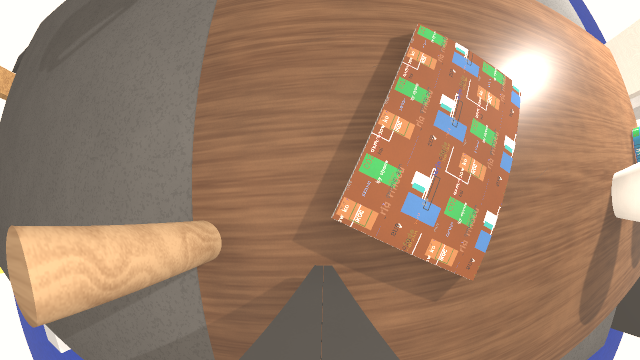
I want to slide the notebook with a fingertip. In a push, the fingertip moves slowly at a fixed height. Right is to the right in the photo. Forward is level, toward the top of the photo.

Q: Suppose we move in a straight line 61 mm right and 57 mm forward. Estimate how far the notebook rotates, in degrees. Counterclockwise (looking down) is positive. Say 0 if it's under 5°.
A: 0
